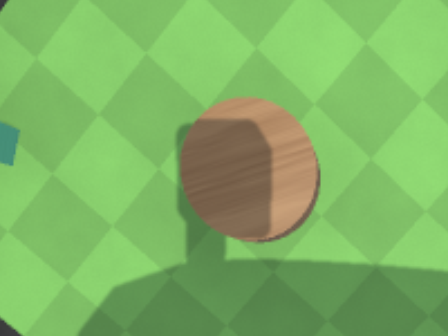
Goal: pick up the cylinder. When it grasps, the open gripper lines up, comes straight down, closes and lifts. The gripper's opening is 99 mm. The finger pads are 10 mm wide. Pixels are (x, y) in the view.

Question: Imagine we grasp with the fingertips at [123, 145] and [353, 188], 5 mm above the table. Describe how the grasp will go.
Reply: It's held firmly, and lifts cleanly.
